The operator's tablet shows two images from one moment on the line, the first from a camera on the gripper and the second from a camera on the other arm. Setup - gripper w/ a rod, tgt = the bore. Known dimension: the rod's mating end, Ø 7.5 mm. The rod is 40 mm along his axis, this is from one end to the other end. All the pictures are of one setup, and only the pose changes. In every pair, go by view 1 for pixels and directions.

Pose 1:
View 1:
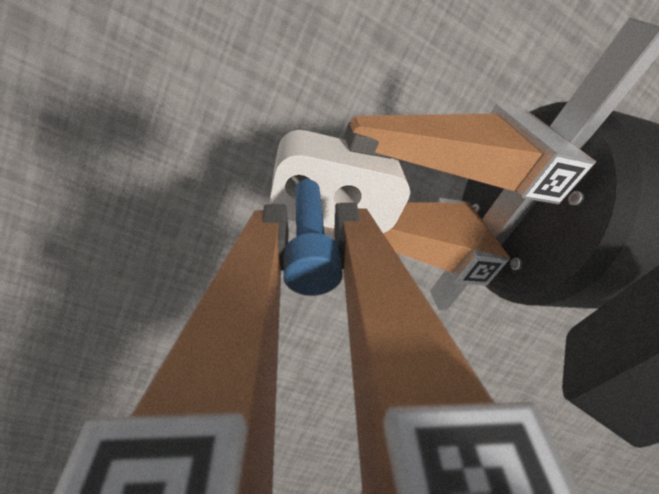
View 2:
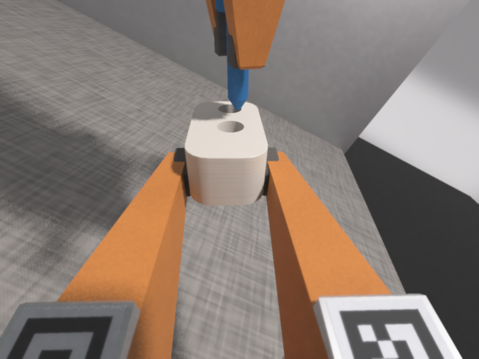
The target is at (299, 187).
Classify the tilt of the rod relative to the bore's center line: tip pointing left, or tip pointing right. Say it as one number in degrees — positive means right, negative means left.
-2

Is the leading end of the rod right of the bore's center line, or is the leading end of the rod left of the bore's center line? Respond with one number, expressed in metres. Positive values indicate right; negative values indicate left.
0.0024

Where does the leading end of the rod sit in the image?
(307, 181)

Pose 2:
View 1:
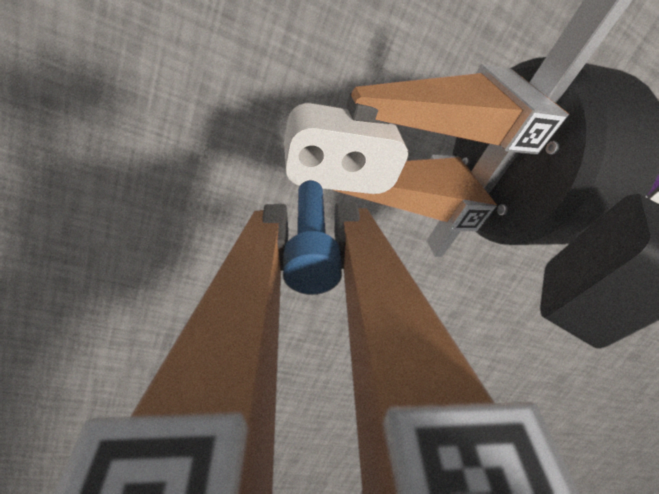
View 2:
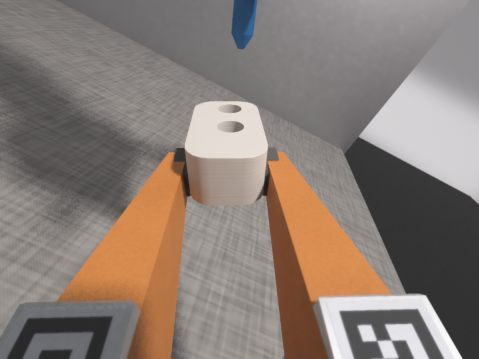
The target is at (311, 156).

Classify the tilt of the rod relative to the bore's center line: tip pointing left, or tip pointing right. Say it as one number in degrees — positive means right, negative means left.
3

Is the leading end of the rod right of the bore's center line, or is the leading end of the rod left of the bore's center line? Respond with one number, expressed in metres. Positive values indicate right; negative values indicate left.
-0.0016

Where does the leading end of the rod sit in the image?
(310, 182)

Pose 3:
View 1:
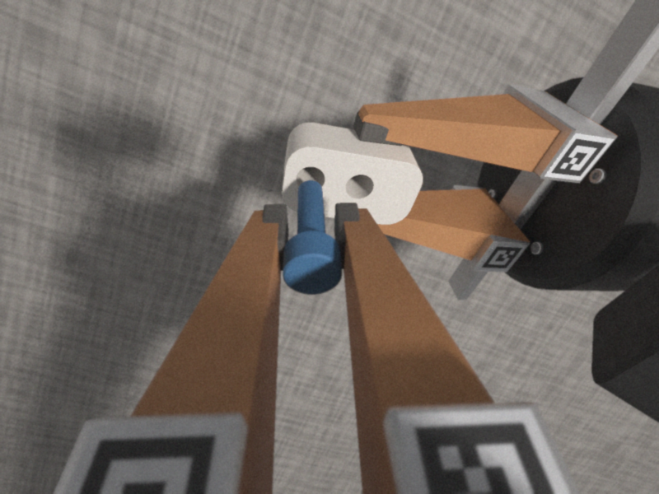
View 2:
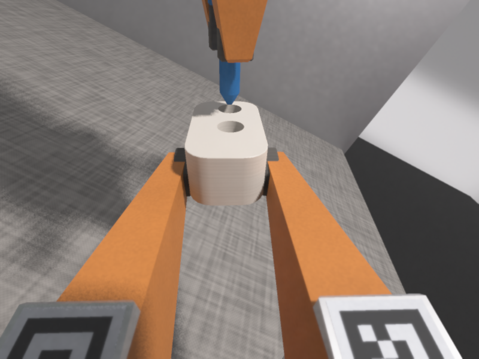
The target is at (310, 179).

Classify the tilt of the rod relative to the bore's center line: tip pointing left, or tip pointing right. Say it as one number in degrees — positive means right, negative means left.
0

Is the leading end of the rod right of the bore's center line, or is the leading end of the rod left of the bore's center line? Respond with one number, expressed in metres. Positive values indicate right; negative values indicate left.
-0.0002

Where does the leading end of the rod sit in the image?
(310, 182)

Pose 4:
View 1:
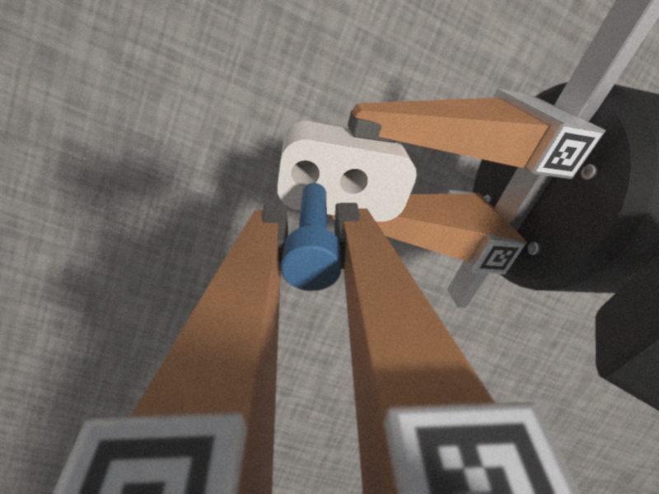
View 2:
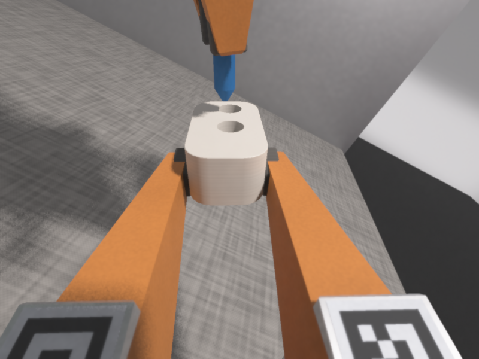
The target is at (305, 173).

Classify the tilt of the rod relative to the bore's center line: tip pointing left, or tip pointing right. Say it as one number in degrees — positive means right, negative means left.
2

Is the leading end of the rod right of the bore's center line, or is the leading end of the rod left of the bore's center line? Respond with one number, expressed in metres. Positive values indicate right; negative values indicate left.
0.0028

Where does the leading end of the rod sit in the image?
(314, 186)

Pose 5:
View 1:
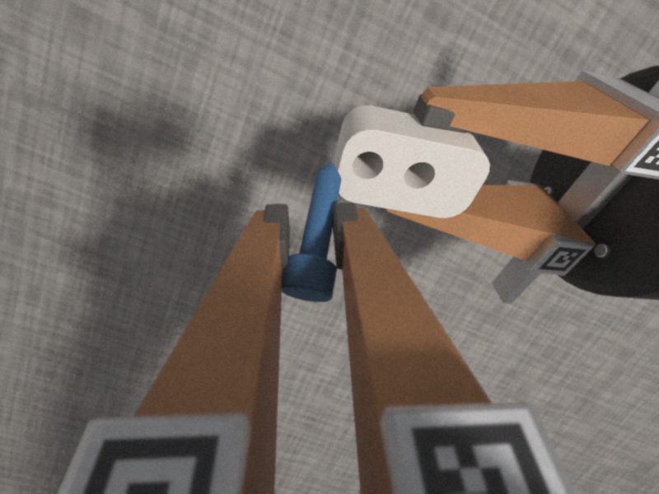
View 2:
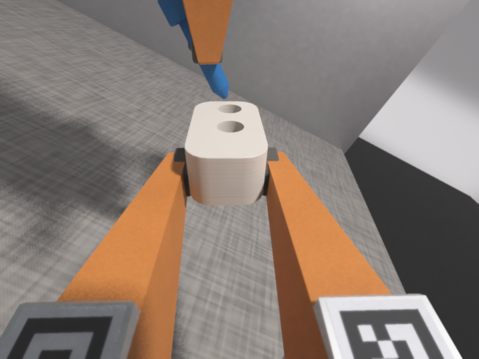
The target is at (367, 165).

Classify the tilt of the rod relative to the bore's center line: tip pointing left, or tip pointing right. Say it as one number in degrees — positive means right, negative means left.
12

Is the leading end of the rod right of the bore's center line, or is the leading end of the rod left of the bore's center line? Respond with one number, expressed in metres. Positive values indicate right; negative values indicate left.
-0.0107

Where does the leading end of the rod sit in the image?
(331, 165)

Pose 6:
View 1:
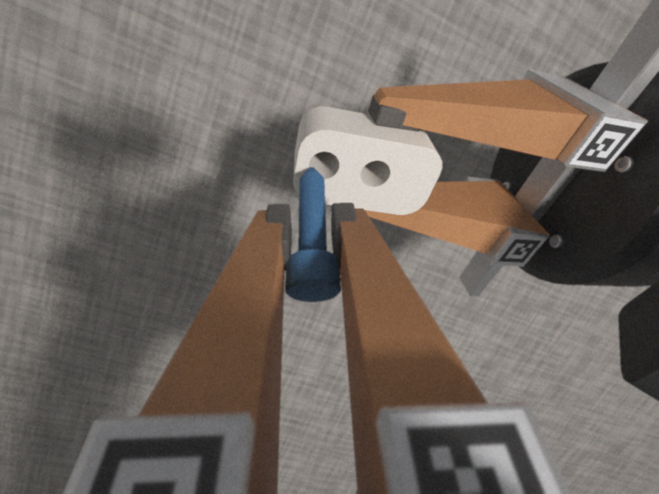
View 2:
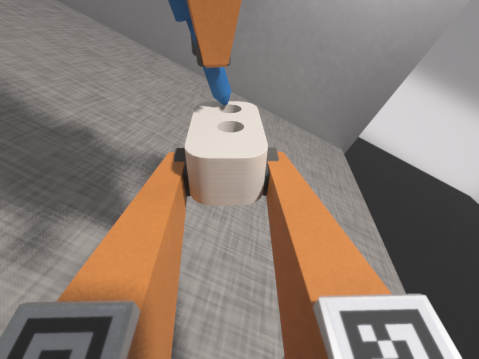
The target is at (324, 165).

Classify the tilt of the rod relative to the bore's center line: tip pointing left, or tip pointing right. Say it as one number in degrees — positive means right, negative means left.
1

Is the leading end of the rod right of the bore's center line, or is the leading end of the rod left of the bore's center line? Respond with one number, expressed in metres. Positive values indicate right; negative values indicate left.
-0.0038

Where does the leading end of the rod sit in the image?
(311, 169)
